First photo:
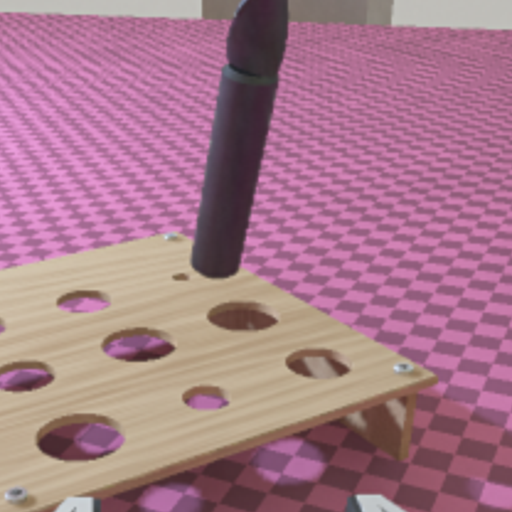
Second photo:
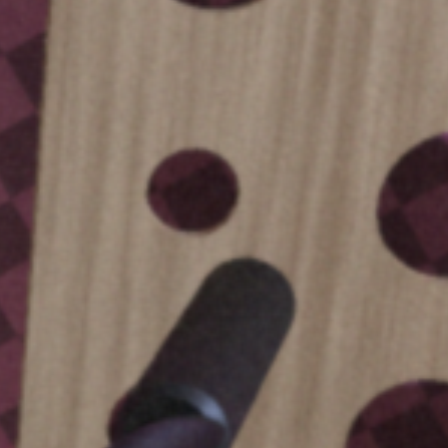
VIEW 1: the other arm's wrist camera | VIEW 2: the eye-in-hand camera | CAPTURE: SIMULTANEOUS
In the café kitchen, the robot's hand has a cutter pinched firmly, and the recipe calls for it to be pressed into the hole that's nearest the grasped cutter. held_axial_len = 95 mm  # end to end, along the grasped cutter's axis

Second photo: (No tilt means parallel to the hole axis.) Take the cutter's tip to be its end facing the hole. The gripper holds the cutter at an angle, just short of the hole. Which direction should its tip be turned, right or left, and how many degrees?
Left, 13 degrees
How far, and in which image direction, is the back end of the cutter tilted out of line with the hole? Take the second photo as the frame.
13° to the left
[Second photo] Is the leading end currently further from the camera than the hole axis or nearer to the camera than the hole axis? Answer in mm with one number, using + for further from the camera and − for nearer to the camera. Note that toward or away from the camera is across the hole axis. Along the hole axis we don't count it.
+5.7
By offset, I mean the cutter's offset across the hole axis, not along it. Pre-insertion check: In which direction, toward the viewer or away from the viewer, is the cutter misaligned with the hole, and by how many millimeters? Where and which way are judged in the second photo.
Away from the viewer, 5.7 mm
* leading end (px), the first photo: [214, 268]
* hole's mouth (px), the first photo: [206, 397]
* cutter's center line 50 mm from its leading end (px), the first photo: [259, 26]
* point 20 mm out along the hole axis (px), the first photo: [207, 314]
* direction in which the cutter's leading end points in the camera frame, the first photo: [-0.09, 0.73, 0.68]
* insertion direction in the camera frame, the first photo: [0.04, 0.86, 0.51]
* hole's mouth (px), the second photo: [192, 193]
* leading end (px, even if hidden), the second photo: [247, 301]
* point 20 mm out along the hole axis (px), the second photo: [203, 239]
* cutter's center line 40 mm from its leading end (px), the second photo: [175, 429]
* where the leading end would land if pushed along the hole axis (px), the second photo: [229, 231]
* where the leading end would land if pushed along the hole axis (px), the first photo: [212, 383]
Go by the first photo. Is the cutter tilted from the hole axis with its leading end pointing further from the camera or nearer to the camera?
further
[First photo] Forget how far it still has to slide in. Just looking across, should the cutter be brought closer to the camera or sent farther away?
closer
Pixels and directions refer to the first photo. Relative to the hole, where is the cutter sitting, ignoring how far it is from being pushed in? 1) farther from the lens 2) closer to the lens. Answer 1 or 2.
1
